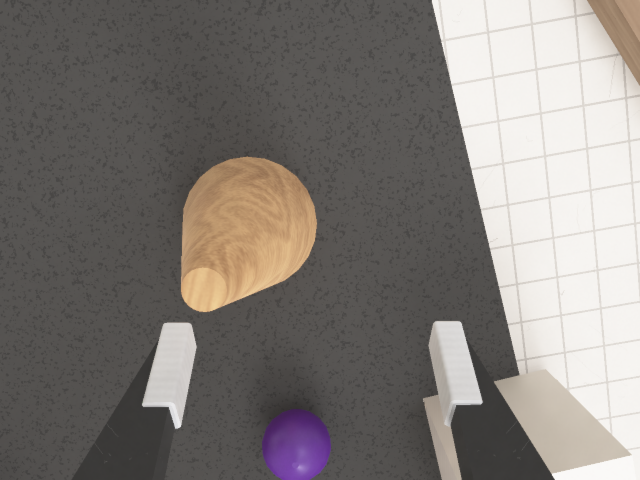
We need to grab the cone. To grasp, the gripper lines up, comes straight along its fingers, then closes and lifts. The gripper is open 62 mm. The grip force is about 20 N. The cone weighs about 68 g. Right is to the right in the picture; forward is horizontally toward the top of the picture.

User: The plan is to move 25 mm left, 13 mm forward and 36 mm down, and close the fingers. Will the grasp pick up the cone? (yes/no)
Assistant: yes
